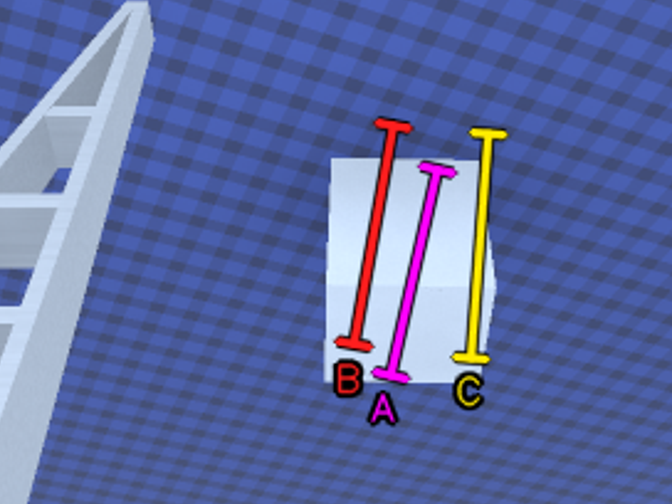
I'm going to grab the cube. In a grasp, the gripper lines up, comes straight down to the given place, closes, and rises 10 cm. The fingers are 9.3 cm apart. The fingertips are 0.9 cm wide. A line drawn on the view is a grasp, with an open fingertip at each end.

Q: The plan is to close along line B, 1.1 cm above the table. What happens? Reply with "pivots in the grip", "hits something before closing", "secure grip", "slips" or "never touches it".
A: secure grip
